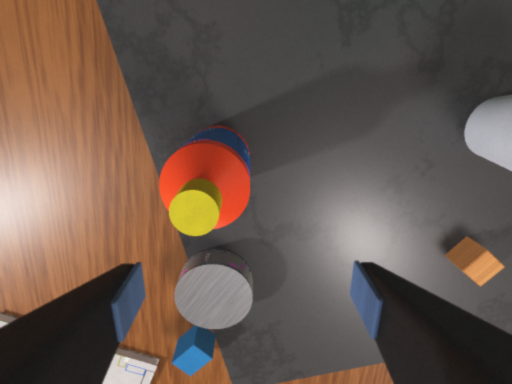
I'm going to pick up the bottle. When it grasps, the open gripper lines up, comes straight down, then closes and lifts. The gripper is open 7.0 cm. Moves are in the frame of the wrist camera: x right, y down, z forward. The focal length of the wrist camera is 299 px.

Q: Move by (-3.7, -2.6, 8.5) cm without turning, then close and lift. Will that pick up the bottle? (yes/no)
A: yes

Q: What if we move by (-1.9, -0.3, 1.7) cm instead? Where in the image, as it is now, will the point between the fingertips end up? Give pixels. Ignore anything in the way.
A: (200, 258)
